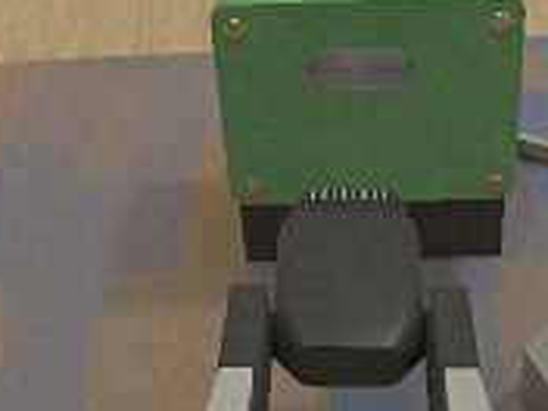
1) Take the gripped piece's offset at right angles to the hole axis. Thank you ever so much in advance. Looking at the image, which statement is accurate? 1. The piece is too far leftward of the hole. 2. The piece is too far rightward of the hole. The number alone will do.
1

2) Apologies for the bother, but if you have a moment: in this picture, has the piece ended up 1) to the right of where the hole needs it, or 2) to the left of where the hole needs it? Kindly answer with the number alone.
2

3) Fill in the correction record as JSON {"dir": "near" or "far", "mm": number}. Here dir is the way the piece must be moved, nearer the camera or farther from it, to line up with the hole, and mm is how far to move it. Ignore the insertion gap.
{"dir": "near", "mm": 14}

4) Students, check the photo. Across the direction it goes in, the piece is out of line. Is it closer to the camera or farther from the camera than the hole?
Farther

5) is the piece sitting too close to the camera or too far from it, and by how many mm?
too far from the camera, 14 mm
